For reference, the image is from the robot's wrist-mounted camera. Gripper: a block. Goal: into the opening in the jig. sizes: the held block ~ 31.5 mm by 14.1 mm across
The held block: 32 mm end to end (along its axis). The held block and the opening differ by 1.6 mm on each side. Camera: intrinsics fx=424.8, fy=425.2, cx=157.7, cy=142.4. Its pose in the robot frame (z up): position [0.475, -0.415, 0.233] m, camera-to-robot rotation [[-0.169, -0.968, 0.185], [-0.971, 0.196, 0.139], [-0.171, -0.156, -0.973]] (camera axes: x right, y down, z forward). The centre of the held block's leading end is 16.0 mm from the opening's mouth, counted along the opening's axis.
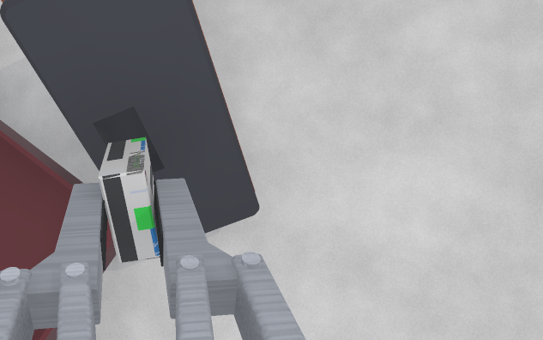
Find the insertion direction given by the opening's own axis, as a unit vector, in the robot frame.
[0.75, 0.13, -0.65]
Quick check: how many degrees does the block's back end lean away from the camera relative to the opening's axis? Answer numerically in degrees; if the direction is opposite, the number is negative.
-18
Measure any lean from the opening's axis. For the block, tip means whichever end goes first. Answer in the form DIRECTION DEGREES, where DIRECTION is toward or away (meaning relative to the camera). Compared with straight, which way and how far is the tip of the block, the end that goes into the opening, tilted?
away 18
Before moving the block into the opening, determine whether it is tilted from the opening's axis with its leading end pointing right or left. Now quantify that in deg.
Right, 6°
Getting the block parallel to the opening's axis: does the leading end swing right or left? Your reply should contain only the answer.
Left
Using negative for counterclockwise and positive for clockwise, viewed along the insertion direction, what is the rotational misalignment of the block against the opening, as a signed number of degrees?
+13°
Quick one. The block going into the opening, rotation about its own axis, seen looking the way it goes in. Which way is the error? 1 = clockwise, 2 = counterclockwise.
1
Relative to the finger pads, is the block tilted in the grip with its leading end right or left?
Right
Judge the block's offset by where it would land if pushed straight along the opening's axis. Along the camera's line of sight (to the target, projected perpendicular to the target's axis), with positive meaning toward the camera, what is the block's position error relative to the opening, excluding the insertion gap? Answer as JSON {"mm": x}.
{"mm": -2.7}
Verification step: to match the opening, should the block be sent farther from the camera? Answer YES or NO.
NO
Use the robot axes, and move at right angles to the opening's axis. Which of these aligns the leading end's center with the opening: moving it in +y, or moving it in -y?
-y
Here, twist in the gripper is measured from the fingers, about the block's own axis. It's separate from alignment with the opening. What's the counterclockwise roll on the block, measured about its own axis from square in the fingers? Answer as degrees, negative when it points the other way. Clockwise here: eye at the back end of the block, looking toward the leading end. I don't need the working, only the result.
8
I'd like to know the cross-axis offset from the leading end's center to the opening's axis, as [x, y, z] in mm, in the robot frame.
[1.8, -0.7, 1.9]
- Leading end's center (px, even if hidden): (134, 177)
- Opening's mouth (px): (130, 146)
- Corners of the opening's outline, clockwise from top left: (92, 123), (133, 106), (164, 168), (127, 182)
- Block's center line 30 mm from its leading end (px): (130, 216)
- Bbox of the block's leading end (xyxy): [110, 138, 157, 214]
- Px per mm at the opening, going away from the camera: 1.9
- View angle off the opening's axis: 38°
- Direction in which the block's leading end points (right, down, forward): [-0.01, -0.33, 0.94]
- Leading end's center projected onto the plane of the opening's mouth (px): (130, 152)
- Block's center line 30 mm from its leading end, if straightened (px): (144, 238)
